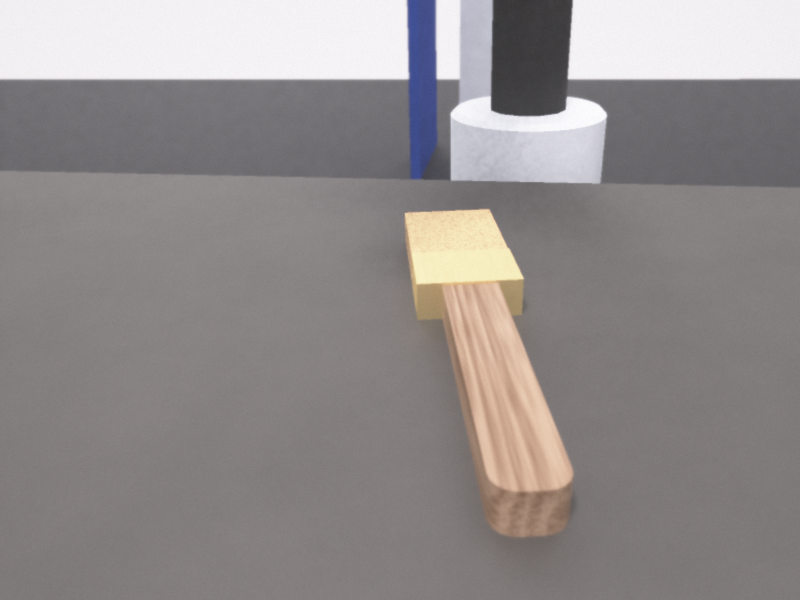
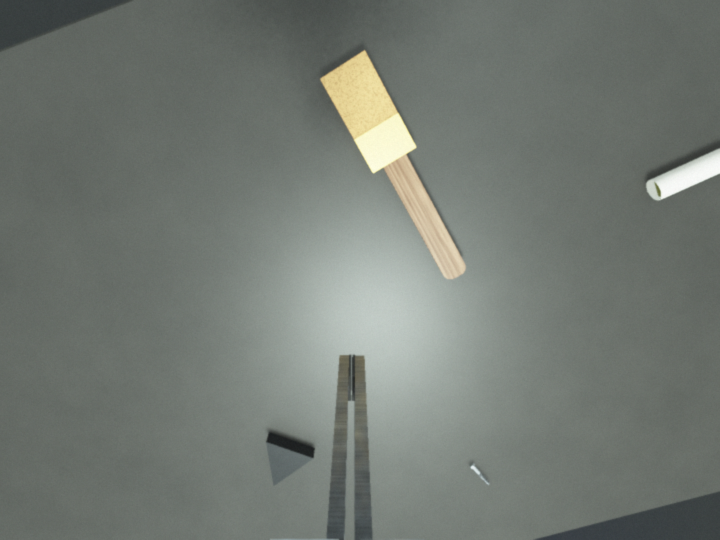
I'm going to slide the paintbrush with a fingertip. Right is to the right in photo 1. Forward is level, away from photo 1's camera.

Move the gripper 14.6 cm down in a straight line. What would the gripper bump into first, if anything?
Nothing
